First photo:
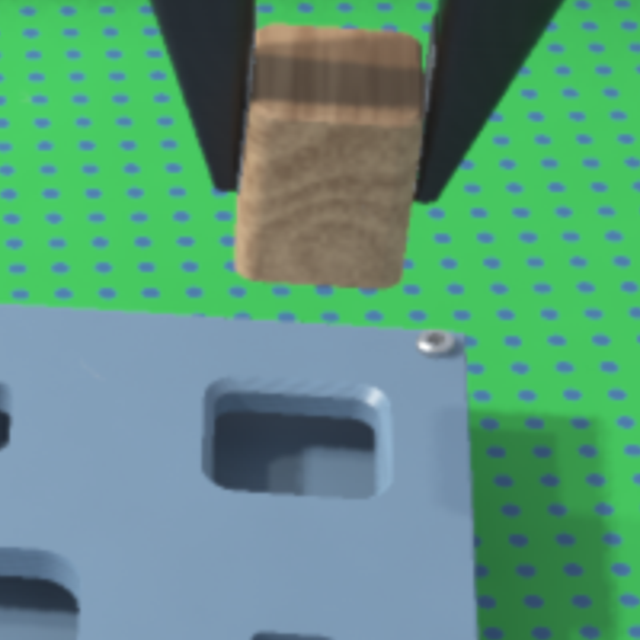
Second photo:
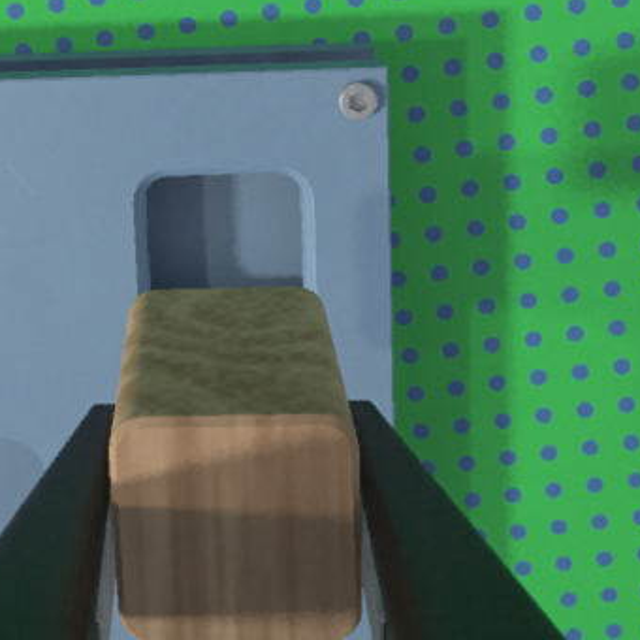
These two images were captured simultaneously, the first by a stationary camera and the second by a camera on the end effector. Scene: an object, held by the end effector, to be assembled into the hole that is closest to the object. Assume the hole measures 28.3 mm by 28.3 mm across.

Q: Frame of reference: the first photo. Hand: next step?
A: It's lined up and straight, so push it straight in.
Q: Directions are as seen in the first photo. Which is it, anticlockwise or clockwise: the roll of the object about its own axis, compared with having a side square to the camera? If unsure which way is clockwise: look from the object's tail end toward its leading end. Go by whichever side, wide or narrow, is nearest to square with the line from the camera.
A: Anticlockwise
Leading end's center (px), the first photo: x=318, y=240
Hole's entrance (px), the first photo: x=296, y=436
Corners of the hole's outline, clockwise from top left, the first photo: x=216, y=380, x=379, y=391, x=380, y=493, x=212, y=482
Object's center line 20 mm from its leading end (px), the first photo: x=330, y=139
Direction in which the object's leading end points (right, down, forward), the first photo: [0.01, 0.76, 0.65]
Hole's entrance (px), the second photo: x=225, y=254
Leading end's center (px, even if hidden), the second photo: x=228, y=377
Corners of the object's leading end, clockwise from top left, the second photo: x=134, y=293, x=317, y=289, x=322, y=460, x=142, y=463
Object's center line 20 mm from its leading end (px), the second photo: x=233, y=463
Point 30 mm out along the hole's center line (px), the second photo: x=228, y=334
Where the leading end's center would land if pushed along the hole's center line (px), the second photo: x=224, y=256
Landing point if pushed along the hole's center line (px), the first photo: x=295, y=437
